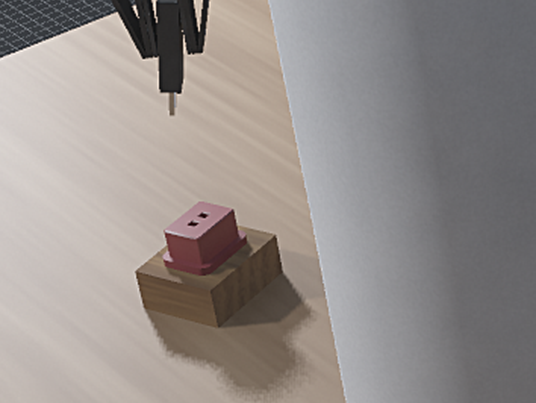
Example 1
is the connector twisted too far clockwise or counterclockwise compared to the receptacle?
counterclockwise
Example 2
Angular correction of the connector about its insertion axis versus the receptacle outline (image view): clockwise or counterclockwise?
clockwise
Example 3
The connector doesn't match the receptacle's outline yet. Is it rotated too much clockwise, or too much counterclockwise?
It's rotated too much counterclockwise.
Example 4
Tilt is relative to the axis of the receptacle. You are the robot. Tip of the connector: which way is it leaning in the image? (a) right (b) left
b
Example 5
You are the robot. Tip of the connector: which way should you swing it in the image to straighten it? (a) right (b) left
a
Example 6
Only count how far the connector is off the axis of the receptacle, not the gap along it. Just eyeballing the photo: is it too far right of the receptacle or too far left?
It's too far left.
